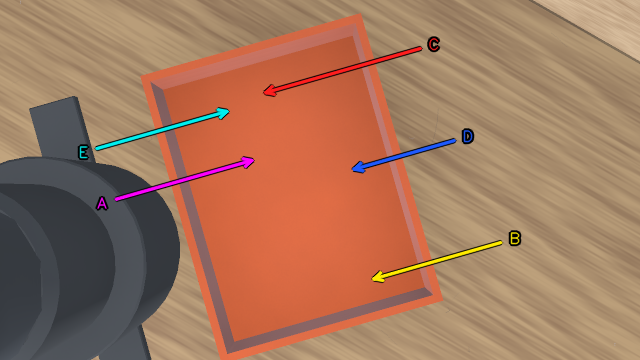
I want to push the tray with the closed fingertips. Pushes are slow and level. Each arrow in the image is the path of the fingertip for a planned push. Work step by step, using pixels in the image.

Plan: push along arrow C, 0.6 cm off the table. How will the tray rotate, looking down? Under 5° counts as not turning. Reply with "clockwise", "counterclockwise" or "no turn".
Center of mass: [293, 188]
Path: [420, 48] to [265, 92]
Looking along the push, its line passes 5.3 cm right of the center of mass.
Pushing on the right turns it counterclockwise.
Answer: counterclockwise
